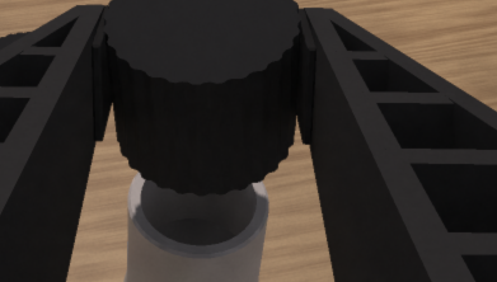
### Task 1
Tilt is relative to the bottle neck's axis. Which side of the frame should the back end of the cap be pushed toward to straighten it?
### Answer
Right

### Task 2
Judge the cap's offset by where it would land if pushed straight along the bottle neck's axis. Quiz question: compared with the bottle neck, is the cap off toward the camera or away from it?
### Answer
Away from it

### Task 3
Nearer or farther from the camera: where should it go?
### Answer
nearer

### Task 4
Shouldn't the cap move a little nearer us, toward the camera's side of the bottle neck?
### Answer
Yes
